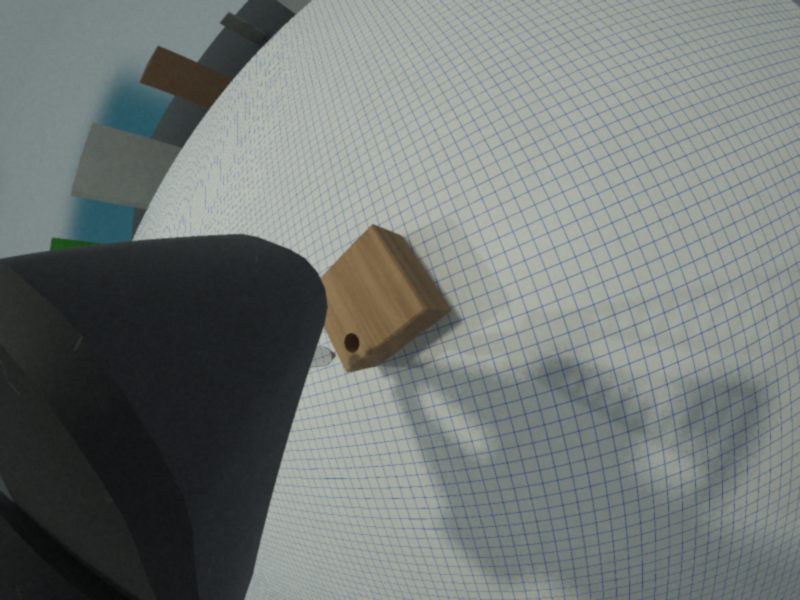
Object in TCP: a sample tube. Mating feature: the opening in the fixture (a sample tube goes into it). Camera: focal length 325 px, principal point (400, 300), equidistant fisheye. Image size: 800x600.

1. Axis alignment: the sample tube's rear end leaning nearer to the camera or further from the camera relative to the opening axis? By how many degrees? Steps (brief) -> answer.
Tip at (334, 355)
10 mm back along its center line: (321, 356)
If it were straight, that would be at (320, 357)
The difference has a component of 1.8 px nearer to the camera
At about 1.46 px/mm, that's 1.8 / 1.46 = 1.2 mm
Its rear end leans asin(1.2 / 10) = 7° that way, so its tip points further from the camera
So: nearer, 7°
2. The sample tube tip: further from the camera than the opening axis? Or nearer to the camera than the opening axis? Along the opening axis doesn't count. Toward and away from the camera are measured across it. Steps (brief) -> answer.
Tip at (334, 355), opening at (351, 342)
Gap along the axis ≈ 11.3 mm
Pushed straight in, it lands at (348, 353)
Its miss has a component of 4.3 px further from the camera
Scale that way ≈ 1.45 px/mm
Offset = 4.3 / 1.45 = 3.0 mm
So: further
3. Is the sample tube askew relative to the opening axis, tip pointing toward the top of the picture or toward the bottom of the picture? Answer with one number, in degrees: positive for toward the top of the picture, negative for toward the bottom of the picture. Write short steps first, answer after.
Tip at (334, 355)
10 mm back along its center line: (321, 356)
If it were straight, that would be at (320, 357)
The difference has a component of 0.5 px toward the top of the picture
At about 2.1 px/mm, that's 0.5 / 2.1 = 0.2 mm
Its rear end leans asin(0.2 / 10) = 1° that way, so its tip points toward the bottom of the picture
So: -1
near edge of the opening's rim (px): (359, 341)
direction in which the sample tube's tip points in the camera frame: [0.41, 0.09, 0.91]
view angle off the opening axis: 40°
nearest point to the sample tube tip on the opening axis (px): (337, 344)
